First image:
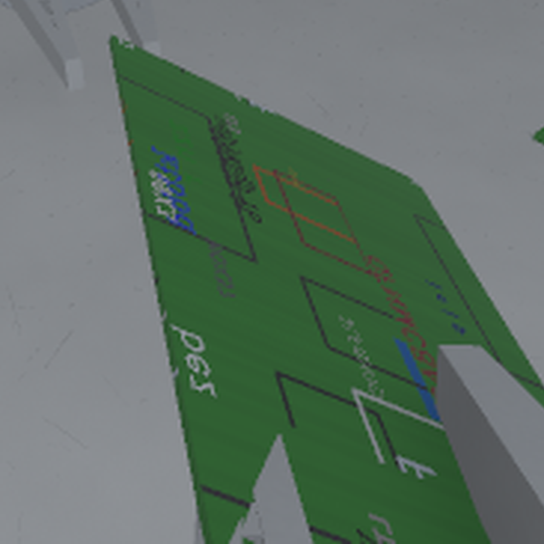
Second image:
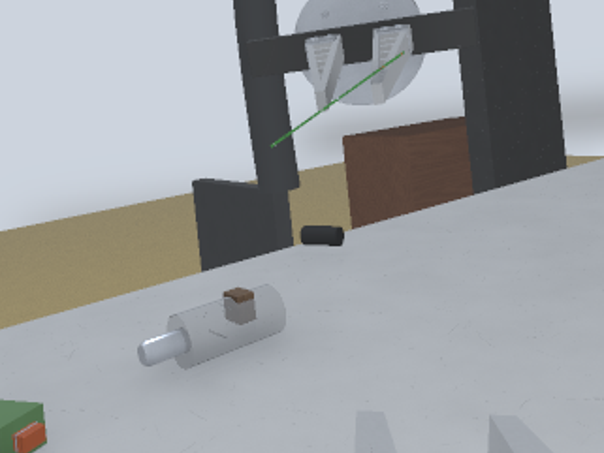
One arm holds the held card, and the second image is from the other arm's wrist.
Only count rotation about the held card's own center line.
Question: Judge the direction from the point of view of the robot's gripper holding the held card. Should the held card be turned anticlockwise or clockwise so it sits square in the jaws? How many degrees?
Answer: Anticlockwise, 27.8°
